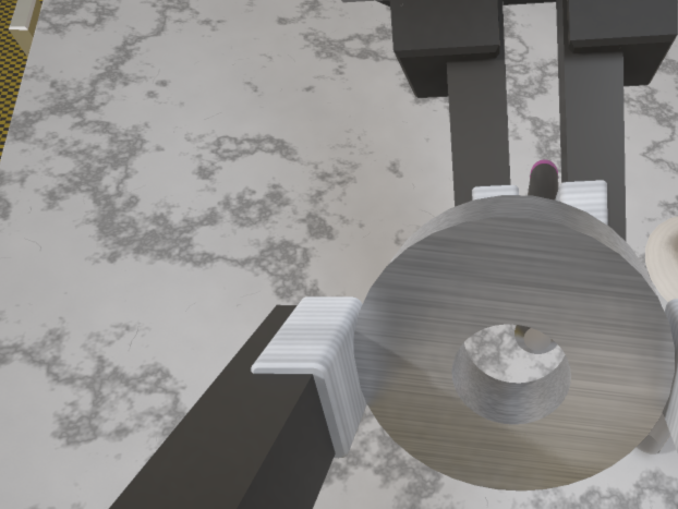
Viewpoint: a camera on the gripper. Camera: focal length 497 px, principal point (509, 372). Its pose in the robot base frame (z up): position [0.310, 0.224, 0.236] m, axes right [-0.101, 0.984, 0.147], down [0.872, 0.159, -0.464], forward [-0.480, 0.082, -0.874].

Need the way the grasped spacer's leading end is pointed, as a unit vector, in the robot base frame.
[-0.88, 0.05, -0.47]
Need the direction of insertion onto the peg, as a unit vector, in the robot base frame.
[-0.88, 0.05, -0.48]
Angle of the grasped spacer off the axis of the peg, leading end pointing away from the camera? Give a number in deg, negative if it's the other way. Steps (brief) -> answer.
Leading end at (515, 339)
10 mm back along its center line: (512, 367)
If it were straight, that would be at (512, 367)
The difference has a component of 0.2 px further from the camera
At about 5.0 px/mm, that's 0.2 / 5.0 = 0.0 mm
Its back end leans asin(0.0 / 10) = 0° that way
Answer: 0
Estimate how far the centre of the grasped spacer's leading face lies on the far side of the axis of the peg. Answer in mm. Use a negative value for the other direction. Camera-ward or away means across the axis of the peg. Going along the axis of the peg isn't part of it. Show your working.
Leading end at (515, 339), peg at (537, 338)
Gap along the axis ≈ 0.3 mm
Pushed straight on, it lands at (515, 338)
Its miss has a component of 1.4 px further from the camera
Scale that way ≈ 4.71 px/mm
Offset = 1.4 / 4.71 = 0.3 mm
Answer: 0.3
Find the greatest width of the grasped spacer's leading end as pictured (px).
283 px
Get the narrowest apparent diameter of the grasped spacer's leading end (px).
249 px
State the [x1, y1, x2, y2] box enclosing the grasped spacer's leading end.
[377, 194, 658, 445]
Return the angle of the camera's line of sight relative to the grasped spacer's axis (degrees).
29°
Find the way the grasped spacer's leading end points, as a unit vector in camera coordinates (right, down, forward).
[0.07, -0.54, 0.84]
